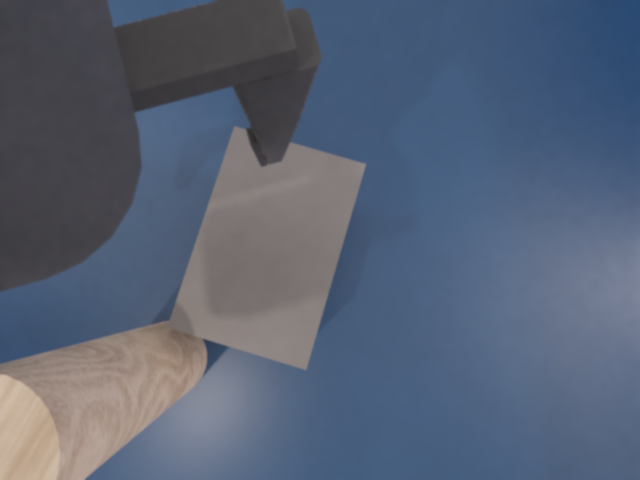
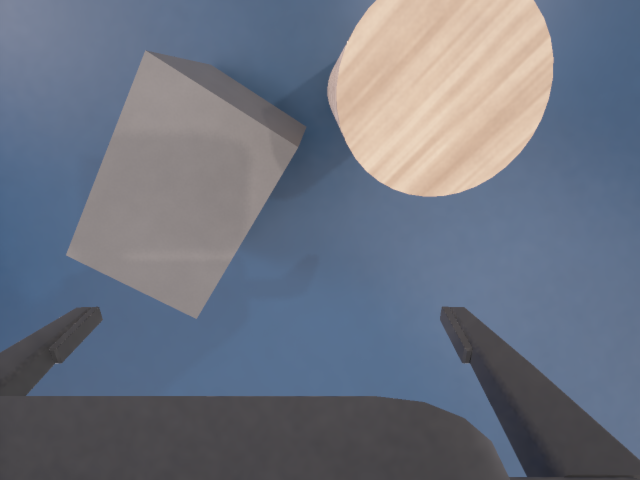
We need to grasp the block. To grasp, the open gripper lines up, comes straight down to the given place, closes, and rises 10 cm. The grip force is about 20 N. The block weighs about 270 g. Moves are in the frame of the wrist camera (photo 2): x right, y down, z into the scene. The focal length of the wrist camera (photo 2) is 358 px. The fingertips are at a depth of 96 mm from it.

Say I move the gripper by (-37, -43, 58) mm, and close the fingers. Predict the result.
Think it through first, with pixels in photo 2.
Open fingertips: (97, 185) and (308, 185)
Their height above the table: 39 mm
Way in: clear.
The fingers overlap it by 30 mm from their tips.
Width at the pads: 65 mm
Once gripped, the pads press on it about 30° from head-on.
Weight: about 270 g
Center of mass: (204, 181), 1 mm horizontally from the middle of where it's gripped
The pads can hold that.
Answer: It's held firmly, and lifts cleanly.
